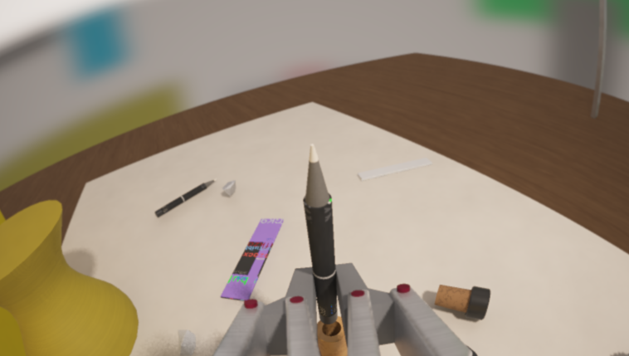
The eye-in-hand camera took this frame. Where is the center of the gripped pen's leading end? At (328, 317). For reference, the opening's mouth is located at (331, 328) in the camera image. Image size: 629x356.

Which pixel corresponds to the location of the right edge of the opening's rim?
(341, 326)
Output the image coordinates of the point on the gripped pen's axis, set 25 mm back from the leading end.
(326, 291)
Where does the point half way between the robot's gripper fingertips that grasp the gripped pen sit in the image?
(325, 282)
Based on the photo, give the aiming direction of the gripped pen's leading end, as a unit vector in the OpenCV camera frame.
[0.08, 0.79, 0.61]
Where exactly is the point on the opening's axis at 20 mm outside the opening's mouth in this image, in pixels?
(327, 306)
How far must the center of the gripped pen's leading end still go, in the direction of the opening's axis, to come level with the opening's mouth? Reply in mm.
12 mm
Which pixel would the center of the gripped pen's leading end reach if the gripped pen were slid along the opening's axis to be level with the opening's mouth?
(331, 329)
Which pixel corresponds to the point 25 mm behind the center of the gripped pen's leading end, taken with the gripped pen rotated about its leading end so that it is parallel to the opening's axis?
(322, 286)
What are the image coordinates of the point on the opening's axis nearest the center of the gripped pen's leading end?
(329, 316)
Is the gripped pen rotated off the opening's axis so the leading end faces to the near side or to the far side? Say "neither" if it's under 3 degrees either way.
Far side
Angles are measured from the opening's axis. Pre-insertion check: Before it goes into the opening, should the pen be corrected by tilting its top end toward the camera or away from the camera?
Its top end should be tilted 7° away from the camera.
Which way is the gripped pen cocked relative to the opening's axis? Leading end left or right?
Left
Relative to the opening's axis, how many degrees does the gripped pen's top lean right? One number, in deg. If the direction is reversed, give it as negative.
3
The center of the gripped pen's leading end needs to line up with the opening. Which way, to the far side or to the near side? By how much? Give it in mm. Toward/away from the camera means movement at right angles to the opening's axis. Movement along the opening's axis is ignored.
1 mm to the far side
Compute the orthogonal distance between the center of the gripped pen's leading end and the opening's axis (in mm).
1
